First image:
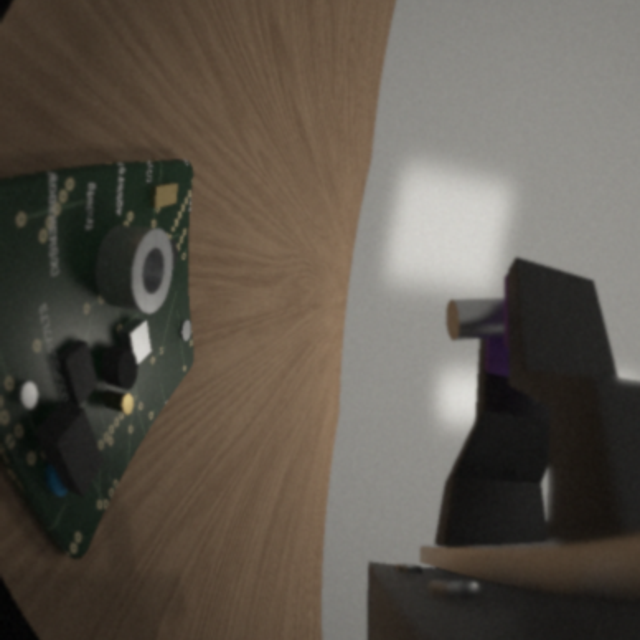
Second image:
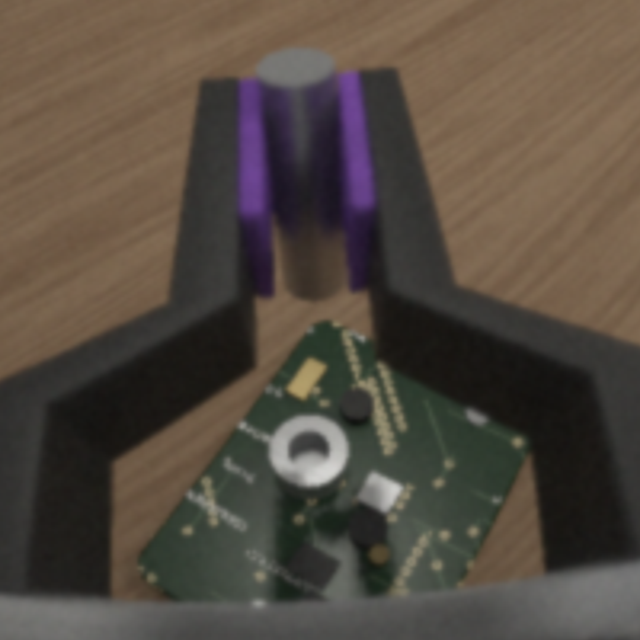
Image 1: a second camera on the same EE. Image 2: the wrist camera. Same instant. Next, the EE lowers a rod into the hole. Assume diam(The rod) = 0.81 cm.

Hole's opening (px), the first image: [153, 271]
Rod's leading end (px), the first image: [452, 320]
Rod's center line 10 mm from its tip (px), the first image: [498, 317]
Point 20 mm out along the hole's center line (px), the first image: [241, 283]
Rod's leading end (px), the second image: [314, 278]
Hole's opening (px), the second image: [308, 449]
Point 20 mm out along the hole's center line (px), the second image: [303, 410]
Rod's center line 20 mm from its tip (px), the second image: [303, 151]
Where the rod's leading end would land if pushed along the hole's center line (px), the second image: [326, 447]
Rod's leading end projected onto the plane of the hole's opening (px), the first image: [159, 281]
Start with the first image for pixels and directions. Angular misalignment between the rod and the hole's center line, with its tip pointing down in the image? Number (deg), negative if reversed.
9
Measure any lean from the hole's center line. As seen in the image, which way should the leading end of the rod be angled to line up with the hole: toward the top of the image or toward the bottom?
top
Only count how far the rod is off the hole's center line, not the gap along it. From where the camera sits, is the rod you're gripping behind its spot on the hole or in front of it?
Behind
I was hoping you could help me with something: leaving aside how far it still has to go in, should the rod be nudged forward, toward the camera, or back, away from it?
forward
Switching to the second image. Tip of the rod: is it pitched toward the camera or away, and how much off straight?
Toward, 10°
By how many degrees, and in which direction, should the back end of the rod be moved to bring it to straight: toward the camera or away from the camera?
10°, toward the camera
